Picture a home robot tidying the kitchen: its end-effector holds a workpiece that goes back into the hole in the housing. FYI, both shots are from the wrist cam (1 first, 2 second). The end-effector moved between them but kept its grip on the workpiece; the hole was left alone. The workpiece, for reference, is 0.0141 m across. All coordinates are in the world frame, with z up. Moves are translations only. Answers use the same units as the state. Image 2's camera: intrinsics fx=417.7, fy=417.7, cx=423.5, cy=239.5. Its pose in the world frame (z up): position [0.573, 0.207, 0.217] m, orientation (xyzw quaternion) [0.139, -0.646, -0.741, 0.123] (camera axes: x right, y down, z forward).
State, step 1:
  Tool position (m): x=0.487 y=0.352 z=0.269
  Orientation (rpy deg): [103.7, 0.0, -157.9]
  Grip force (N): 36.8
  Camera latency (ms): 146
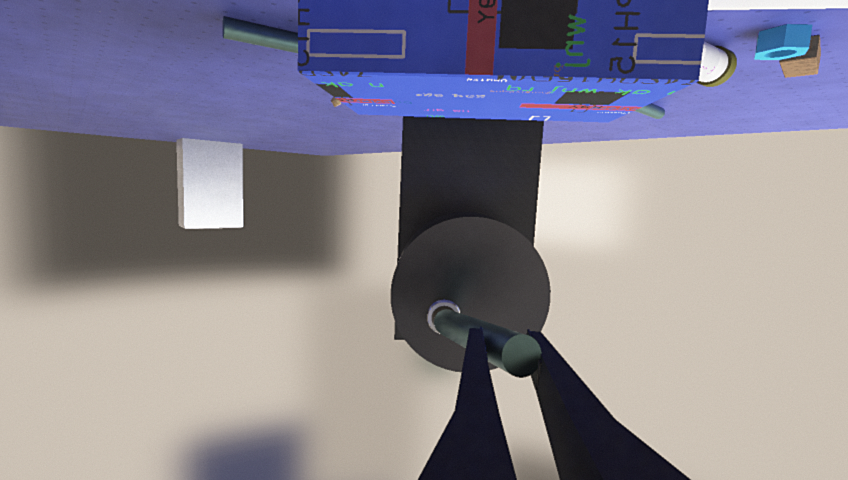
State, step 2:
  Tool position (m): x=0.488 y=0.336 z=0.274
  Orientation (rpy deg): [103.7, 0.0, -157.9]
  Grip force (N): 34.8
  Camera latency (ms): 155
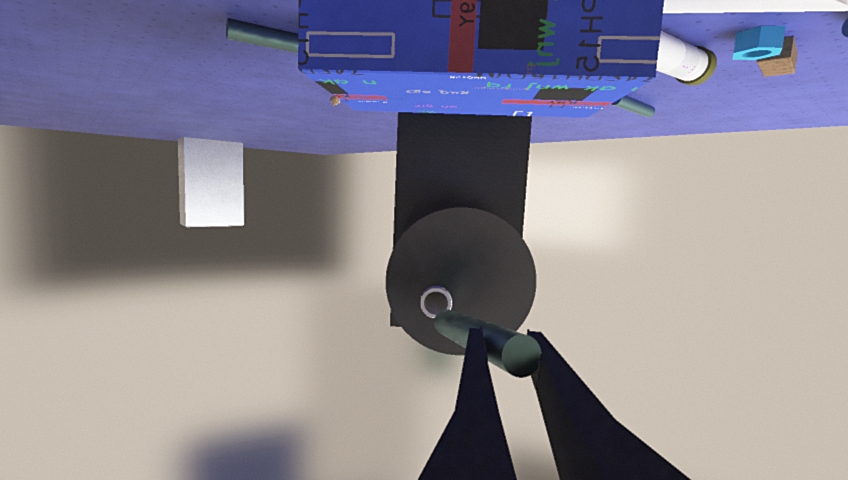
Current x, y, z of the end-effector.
x=0.488 y=0.336 z=0.274
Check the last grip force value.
34.8 N
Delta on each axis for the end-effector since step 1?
x=0.001 y=-0.016 z=0.005
